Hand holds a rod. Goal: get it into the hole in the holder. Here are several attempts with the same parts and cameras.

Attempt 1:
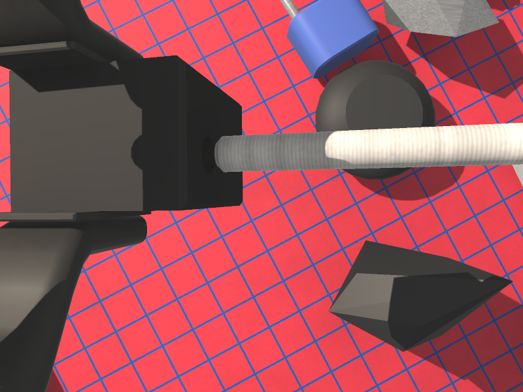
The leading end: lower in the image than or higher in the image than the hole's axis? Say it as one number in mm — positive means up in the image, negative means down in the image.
+0.1

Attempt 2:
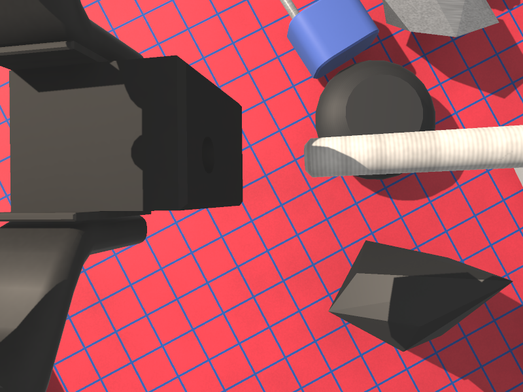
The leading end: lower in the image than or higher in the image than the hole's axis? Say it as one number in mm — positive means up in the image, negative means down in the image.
-1.0

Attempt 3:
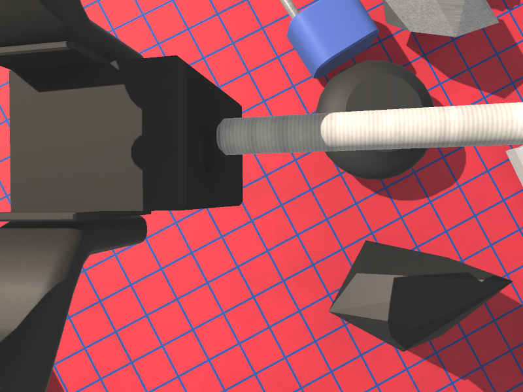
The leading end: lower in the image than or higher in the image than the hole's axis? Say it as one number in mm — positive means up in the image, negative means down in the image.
+2.8
